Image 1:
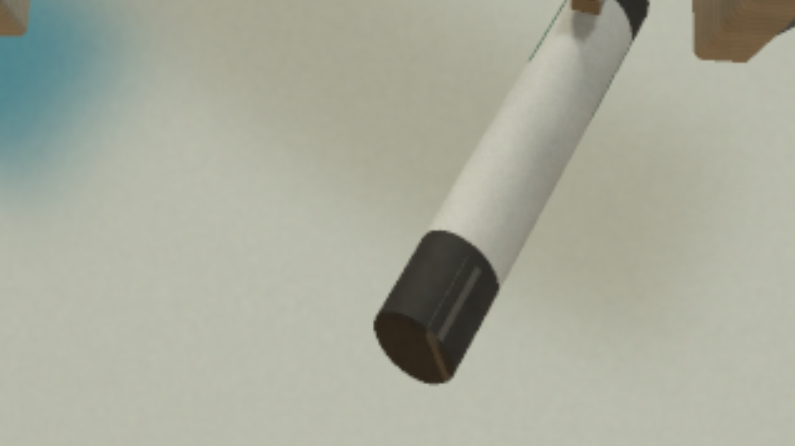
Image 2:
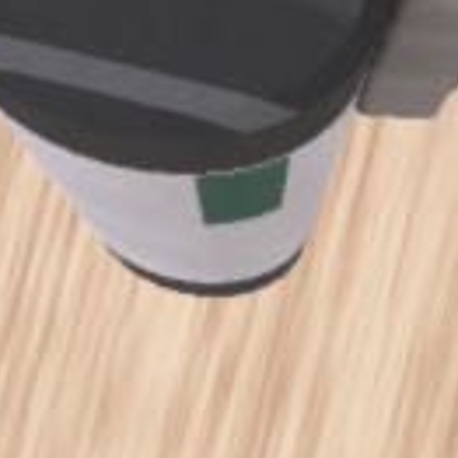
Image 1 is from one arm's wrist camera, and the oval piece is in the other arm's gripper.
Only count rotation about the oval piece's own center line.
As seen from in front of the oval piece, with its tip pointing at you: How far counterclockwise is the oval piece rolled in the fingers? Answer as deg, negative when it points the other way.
13

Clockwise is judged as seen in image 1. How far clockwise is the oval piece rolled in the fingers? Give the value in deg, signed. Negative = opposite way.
-13

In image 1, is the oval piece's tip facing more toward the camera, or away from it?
Toward
